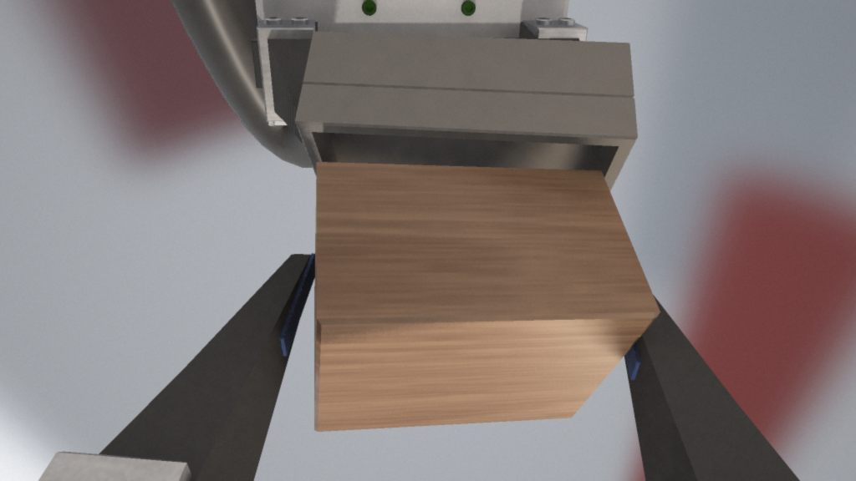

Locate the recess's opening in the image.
(460, 197)
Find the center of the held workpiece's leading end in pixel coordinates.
(445, 234)
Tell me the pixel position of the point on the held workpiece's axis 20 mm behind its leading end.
(458, 311)
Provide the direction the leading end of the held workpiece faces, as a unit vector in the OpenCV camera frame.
[-0.12, -0.78, 0.62]
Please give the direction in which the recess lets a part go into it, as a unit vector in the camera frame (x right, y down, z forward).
[0.08, -0.90, 0.42]
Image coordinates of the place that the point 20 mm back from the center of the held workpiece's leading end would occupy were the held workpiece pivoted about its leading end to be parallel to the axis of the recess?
(439, 321)
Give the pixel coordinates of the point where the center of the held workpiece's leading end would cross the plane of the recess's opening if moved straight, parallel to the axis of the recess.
(448, 196)
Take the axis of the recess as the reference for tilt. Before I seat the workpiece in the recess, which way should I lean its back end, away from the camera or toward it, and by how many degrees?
Away from the camera, by 13.5 degrees.
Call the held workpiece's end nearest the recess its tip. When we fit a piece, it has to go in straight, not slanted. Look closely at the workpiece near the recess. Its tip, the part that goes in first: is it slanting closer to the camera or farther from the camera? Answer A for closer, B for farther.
B
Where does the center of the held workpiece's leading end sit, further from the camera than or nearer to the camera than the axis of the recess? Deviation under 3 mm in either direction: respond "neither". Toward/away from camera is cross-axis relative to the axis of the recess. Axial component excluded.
neither
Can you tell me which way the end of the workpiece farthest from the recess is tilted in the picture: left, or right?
Right
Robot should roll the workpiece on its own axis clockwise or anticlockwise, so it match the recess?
anticlockwise
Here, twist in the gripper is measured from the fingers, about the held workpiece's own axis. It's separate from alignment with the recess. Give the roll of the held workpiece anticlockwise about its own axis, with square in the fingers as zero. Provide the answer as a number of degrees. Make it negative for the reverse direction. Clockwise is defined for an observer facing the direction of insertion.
-9.5
